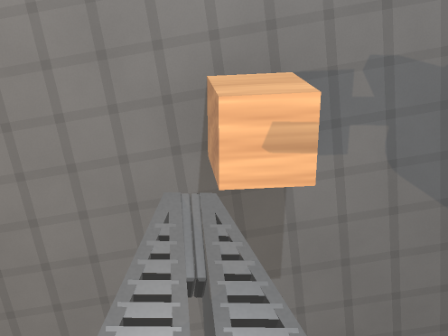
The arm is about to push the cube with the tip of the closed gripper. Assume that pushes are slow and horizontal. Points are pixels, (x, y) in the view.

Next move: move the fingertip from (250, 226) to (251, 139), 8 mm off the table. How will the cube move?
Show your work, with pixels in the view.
In the view, it goes mostly up.
The center of mass is at (257, 127). Projected to the push's height, it's at (251, 118).
The push's line passes through the center of mass.
Pushing up, through the center of mass, slides it with almost no turn.
Answer: It slides along with almost no turn.
